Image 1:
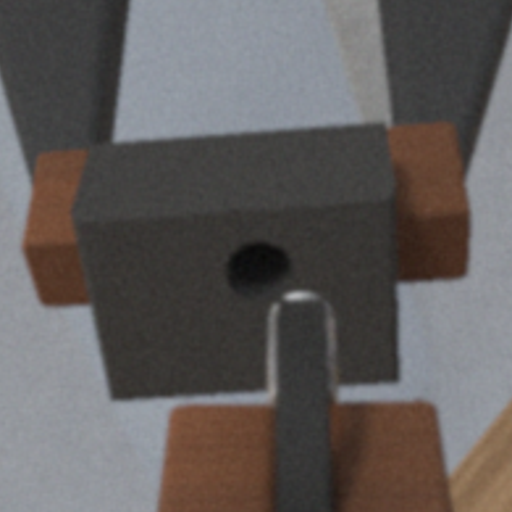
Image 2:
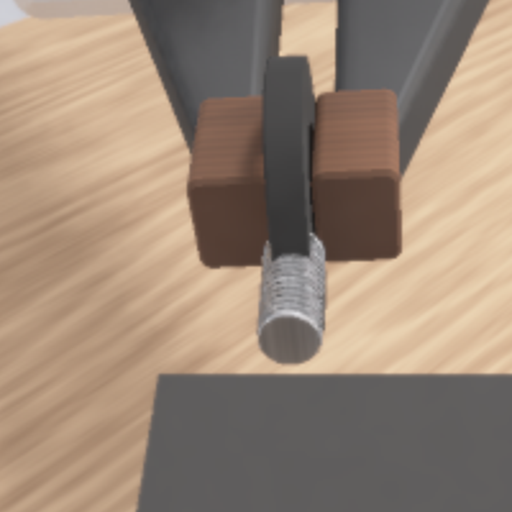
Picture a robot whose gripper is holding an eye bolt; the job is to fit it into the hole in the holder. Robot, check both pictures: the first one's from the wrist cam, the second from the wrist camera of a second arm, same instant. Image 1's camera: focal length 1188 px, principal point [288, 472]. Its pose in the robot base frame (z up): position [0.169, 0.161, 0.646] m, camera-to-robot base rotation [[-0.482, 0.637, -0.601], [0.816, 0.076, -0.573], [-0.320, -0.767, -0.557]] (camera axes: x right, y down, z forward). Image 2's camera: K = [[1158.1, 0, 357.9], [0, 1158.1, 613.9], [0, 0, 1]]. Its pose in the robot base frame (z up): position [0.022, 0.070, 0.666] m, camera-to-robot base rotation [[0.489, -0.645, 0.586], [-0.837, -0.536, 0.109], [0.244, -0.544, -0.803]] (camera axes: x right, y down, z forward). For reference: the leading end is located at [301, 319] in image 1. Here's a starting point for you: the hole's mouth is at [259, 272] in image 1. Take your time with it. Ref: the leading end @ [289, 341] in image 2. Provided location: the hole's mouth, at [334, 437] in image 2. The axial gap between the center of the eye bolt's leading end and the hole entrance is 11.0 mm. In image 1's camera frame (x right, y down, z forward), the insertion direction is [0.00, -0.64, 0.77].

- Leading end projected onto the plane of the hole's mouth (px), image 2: [284, 426]

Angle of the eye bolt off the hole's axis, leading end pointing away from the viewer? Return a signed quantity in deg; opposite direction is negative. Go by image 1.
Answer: 0.0
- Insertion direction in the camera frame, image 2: [0.00, 0.79, -0.62]
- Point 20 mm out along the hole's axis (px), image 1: [255, 392]
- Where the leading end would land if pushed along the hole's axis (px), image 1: [300, 258]
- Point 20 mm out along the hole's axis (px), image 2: [337, 290]
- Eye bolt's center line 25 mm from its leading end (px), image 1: [304, 501]

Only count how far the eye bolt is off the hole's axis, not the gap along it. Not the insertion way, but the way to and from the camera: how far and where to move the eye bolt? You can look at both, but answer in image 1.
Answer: 1.6 mm farther from the camera
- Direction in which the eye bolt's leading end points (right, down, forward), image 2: [0.00, 0.79, -0.62]
